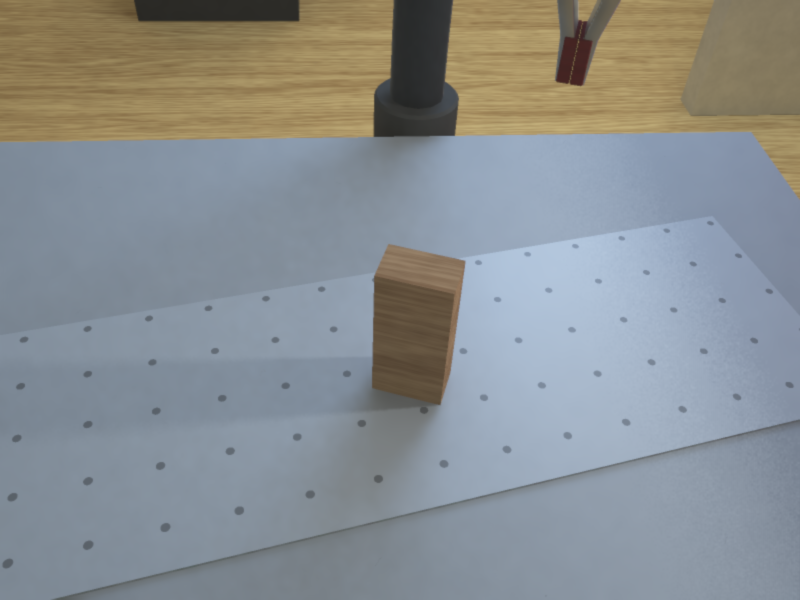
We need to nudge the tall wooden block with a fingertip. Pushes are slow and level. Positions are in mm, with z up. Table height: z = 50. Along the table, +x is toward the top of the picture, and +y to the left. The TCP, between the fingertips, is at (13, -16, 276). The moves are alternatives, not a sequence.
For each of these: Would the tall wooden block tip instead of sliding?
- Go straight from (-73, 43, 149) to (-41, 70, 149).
Yes
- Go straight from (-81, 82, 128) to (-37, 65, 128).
Yes
